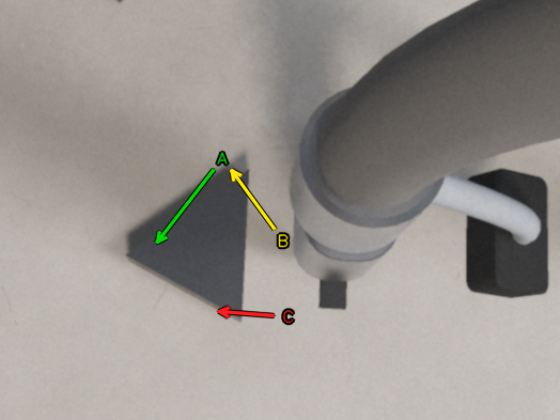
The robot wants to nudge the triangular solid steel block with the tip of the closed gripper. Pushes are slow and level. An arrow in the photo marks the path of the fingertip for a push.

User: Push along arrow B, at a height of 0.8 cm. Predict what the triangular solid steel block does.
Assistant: It slides, and turns counterclockwise by about 15° (seen from above).
